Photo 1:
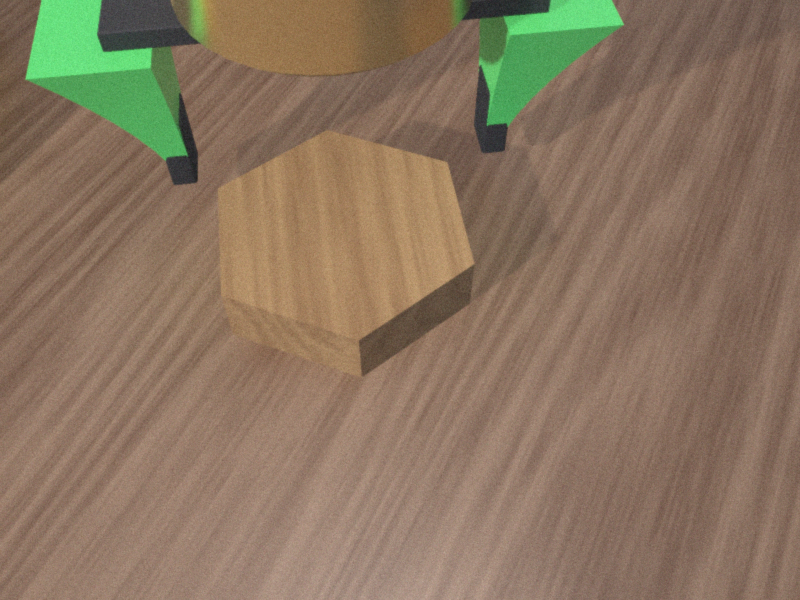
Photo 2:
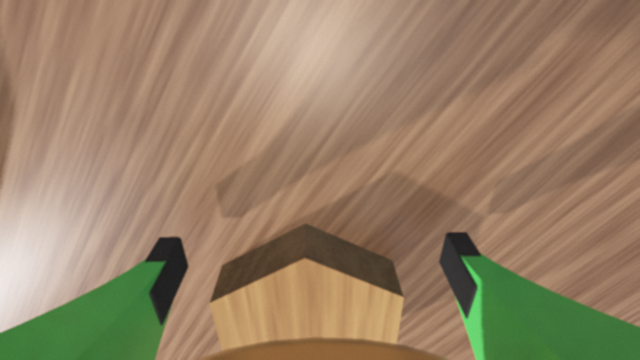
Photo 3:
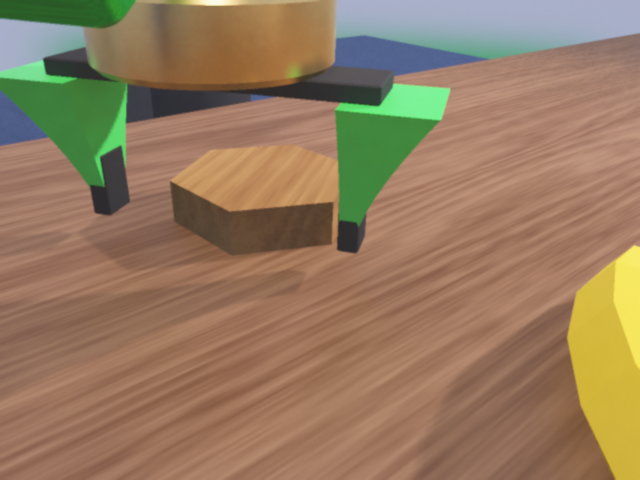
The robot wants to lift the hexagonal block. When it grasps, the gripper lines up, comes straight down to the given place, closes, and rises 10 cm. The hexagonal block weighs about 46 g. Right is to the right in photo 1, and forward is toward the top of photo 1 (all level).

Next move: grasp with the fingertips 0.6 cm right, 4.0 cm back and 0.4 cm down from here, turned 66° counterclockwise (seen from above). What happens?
It's held firmly, and lifts cleanly.
